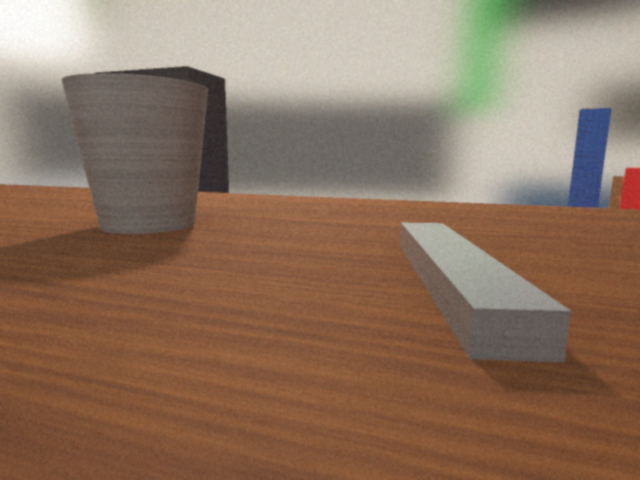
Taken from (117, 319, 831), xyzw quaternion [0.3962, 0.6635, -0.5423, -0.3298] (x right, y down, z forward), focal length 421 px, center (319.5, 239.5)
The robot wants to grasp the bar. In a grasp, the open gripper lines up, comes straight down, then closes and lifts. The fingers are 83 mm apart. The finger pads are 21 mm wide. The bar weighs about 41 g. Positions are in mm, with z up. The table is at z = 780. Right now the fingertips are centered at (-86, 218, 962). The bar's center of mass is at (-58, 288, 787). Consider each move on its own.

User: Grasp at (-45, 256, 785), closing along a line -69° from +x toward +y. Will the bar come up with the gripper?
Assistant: No.

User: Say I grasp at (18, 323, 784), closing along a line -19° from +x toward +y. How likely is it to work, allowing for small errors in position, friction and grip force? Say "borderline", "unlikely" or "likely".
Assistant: unlikely

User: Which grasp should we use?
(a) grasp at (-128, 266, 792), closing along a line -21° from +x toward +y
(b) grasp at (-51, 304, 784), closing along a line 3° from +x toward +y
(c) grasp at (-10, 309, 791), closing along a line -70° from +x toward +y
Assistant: (c)

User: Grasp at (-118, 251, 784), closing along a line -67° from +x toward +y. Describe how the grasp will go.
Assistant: It's held firmly, and lifts cleanly.

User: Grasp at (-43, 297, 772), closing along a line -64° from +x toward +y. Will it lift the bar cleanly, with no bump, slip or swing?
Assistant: No
